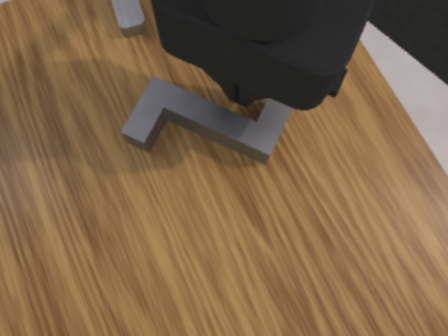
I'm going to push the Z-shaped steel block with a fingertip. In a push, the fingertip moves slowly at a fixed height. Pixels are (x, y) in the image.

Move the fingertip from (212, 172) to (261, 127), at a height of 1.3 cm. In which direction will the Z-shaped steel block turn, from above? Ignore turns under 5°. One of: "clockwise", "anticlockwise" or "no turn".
anticlockwise
